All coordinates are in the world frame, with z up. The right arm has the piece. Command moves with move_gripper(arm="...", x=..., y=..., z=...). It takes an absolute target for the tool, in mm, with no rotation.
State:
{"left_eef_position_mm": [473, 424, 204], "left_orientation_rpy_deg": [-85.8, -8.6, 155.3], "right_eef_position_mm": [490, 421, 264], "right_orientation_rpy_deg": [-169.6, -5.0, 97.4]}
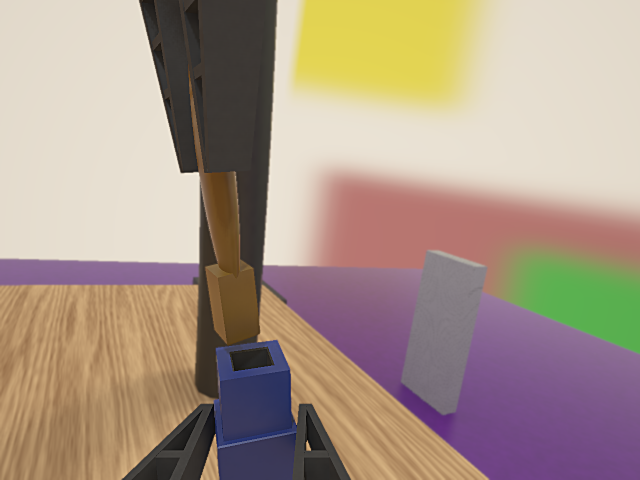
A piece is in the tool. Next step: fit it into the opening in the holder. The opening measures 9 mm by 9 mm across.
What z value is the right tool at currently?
264 mm
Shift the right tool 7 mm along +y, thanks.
move_gripper(arm="right", x=490, y=428, z=264)
